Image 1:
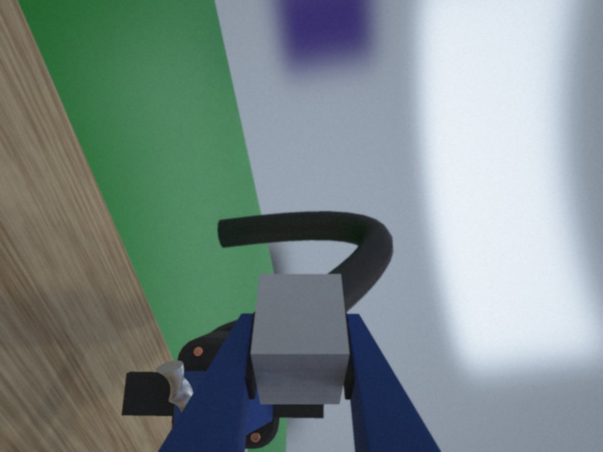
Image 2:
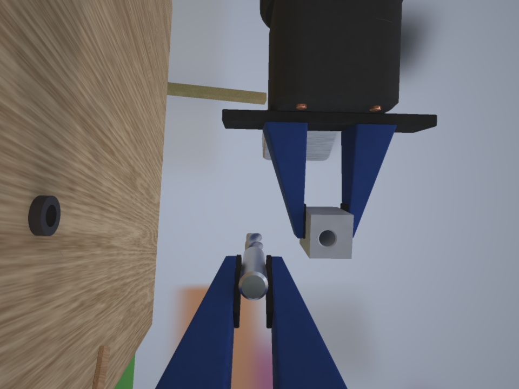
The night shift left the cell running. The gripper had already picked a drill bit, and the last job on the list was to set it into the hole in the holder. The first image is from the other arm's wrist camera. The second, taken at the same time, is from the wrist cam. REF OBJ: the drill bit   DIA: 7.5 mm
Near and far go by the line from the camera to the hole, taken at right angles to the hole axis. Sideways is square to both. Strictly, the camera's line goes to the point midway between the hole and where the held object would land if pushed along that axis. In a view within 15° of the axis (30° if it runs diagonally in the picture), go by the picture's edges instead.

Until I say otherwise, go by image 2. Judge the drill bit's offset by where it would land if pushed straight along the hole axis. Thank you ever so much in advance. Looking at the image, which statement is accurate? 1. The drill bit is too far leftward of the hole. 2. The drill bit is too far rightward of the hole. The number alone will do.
1

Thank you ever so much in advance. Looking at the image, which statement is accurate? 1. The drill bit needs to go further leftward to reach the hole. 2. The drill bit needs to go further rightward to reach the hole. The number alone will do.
2

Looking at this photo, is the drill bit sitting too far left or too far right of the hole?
It's sitting too far left.

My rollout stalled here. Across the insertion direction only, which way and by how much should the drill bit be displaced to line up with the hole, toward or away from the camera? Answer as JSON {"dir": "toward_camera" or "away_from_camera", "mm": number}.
{"dir": "away_from_camera", "mm": 19.5}

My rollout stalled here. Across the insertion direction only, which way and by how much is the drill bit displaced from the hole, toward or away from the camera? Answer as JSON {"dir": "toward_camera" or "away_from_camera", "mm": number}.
{"dir": "toward_camera", "mm": 19.5}

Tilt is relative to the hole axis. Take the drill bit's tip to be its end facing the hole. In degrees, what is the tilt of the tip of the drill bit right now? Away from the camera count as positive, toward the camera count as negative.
+4°

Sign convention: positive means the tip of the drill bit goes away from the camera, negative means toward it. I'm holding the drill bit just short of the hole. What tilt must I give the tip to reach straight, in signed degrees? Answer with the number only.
-4
